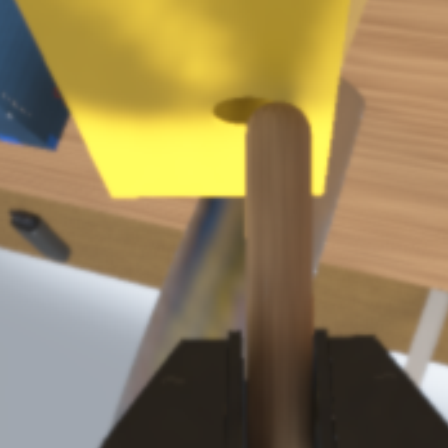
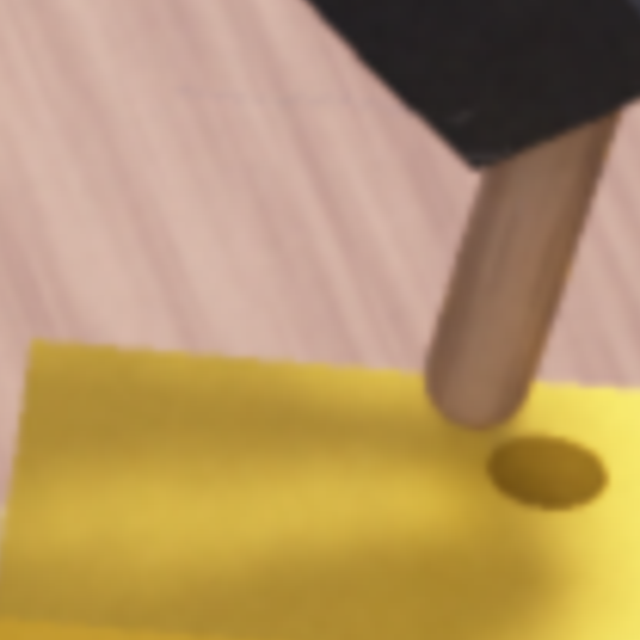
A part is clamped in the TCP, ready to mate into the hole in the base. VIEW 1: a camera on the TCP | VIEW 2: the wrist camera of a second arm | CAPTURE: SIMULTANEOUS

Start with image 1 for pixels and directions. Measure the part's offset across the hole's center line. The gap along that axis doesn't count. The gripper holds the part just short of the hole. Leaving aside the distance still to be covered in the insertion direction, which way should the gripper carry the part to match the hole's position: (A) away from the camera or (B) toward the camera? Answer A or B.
A
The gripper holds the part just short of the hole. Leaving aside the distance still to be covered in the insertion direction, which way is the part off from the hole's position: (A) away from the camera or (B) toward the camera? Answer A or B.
B
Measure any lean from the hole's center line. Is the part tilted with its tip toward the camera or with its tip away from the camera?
It's tilted 8° with its tip toward the camera.
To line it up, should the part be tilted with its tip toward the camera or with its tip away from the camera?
Tilt it 8° with its tip away from the camera.
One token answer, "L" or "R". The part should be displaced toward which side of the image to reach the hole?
L
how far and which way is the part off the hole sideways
3.0 mm right
